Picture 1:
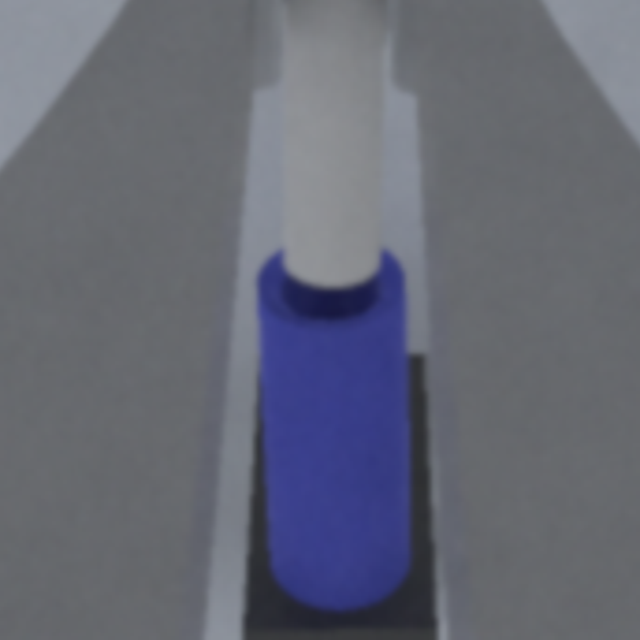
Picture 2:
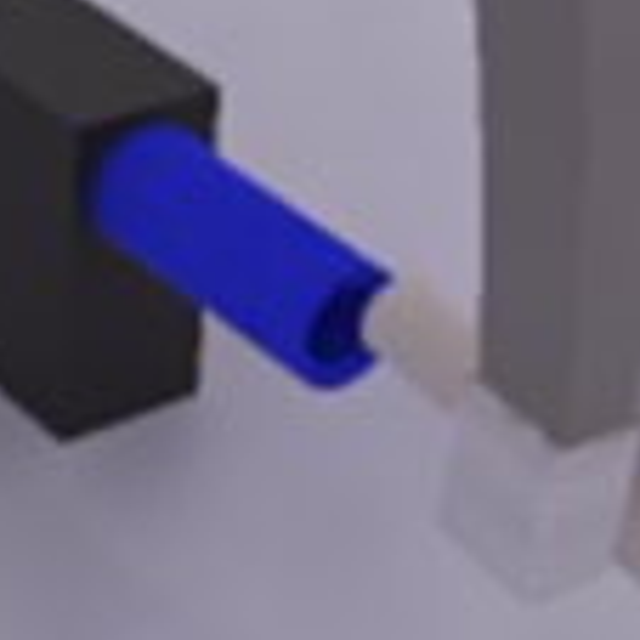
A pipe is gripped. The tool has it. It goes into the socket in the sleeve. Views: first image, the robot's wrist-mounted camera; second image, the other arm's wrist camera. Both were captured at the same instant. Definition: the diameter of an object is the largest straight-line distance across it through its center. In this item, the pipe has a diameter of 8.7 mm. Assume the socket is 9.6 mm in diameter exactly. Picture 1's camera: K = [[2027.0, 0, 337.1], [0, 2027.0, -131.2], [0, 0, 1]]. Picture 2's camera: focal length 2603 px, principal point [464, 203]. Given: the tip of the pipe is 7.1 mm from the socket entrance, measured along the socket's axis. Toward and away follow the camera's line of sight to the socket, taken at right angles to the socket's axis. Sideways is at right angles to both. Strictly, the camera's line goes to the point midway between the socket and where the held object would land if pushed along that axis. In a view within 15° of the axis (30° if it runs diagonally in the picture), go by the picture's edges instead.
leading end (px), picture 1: [332, 258]
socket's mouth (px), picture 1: [330, 281]
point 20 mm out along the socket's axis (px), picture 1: [324, 102]
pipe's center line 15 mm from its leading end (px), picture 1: [334, 113]
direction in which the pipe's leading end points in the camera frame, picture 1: [-0.01, 0.92, 0.38]
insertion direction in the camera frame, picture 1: [0.03, 0.89, 0.45]
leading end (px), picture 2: [397, 313]
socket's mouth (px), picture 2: [349, 329]
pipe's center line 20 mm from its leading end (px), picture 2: [526, 424]
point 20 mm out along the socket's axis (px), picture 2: [480, 423]
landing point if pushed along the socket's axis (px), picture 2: [351, 281]
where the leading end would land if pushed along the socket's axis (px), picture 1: [334, 320]
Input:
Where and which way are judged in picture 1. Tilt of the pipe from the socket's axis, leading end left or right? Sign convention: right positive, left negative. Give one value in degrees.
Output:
-2
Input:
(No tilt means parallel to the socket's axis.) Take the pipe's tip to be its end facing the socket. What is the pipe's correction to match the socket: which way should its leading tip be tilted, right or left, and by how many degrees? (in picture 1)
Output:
Right, 2 degrees
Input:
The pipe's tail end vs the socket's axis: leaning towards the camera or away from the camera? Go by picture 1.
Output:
away
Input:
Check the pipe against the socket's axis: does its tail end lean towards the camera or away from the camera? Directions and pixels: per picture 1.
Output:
away
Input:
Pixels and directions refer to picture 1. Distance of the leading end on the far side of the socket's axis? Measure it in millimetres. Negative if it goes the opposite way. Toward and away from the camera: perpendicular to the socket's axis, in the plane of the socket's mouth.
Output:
-5.9
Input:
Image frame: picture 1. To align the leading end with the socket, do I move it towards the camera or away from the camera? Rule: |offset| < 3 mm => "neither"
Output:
away
